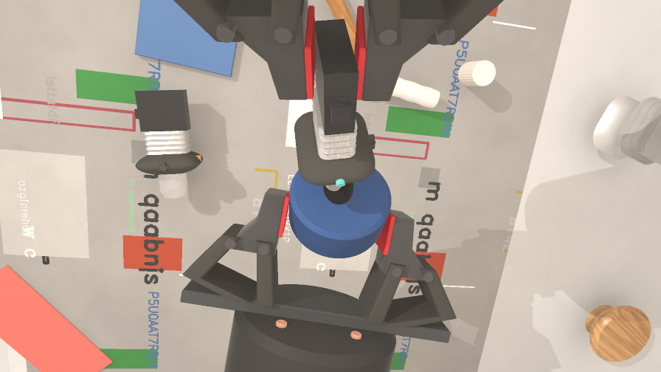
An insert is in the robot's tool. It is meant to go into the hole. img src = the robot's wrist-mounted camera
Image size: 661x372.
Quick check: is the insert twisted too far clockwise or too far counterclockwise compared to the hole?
counterclockwise

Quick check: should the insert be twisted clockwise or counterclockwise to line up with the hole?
clockwise

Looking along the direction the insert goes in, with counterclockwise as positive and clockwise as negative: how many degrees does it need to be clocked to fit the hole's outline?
-8.4°

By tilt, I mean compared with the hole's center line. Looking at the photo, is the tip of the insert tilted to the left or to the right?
To the right.

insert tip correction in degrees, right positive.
-5.7

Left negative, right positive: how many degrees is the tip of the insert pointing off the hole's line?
5.7°

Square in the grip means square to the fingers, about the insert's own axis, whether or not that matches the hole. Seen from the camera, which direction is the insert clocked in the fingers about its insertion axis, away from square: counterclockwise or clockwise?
counterclockwise

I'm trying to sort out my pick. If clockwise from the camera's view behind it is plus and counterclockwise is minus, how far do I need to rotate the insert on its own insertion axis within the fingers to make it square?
8.4°

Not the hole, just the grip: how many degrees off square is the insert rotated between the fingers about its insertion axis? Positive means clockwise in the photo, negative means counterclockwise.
-8.4°

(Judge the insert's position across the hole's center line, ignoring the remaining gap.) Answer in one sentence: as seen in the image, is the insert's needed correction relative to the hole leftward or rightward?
Its needed correction is rightward.

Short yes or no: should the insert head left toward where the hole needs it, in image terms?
No

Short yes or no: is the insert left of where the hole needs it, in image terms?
Yes

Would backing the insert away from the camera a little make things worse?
Yes

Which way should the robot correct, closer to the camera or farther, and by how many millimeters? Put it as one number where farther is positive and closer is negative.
-3 mm

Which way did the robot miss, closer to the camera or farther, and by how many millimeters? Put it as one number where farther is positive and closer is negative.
+3 mm
